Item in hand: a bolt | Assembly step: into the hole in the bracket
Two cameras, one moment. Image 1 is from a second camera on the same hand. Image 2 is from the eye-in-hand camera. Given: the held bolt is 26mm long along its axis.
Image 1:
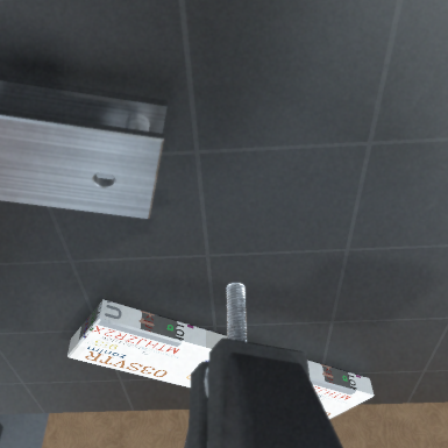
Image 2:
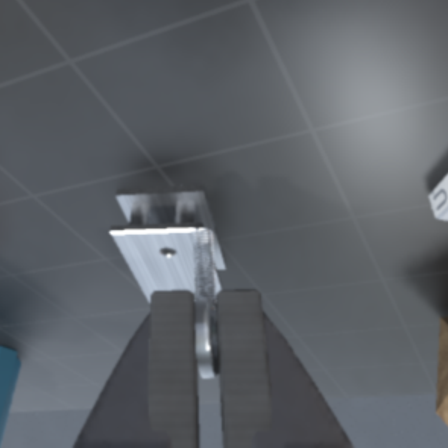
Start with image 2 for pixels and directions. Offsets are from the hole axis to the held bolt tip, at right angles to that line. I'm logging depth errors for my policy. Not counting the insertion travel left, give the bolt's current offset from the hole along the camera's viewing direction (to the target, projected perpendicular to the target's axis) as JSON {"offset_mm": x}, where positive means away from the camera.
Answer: {"offset_mm": -32.7}
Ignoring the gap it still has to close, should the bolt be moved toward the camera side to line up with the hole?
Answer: No
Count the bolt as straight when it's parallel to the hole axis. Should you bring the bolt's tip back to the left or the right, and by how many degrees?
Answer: The right, 4°
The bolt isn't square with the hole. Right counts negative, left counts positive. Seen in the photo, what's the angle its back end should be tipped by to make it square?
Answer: 4°
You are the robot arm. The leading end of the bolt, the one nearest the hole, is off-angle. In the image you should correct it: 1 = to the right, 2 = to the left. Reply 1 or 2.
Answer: 1
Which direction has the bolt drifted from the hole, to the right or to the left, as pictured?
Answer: It has drifted to the right.
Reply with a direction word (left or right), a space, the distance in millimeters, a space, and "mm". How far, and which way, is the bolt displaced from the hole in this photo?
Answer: right 7.6 mm
